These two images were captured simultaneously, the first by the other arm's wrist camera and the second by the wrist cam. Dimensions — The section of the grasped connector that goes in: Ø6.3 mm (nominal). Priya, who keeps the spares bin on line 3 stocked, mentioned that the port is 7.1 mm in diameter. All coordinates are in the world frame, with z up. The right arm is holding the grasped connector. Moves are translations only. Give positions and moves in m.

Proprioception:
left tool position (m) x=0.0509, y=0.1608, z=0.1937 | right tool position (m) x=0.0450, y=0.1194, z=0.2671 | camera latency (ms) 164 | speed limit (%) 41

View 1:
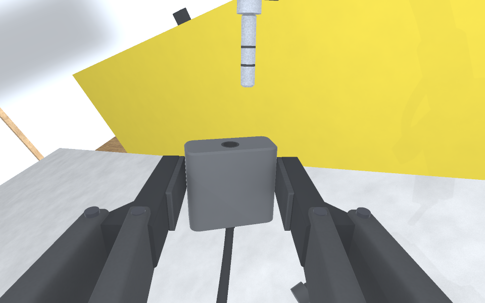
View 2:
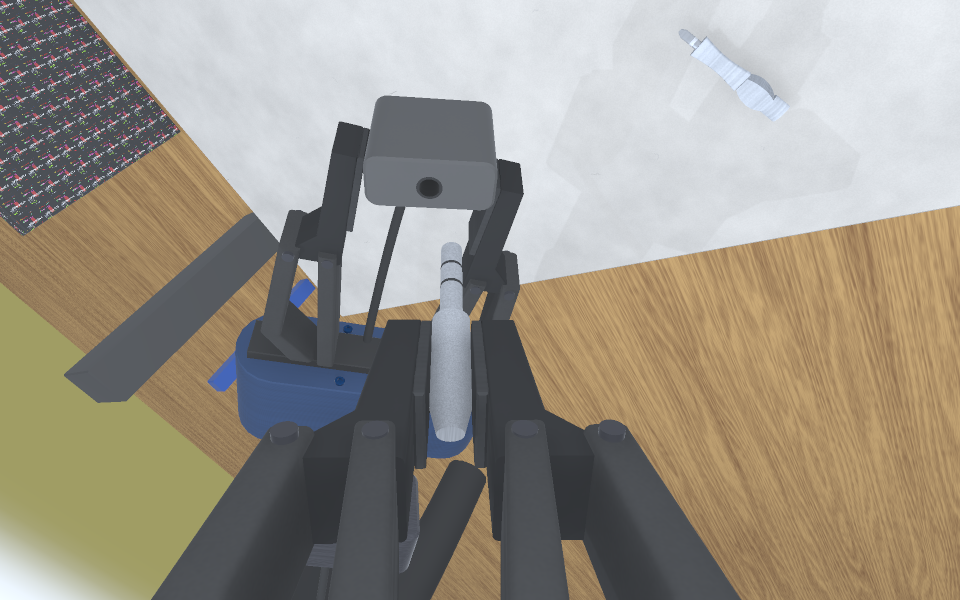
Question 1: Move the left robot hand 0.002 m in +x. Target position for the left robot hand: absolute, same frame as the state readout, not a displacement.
x=0.0529, y=0.1608, z=0.1937
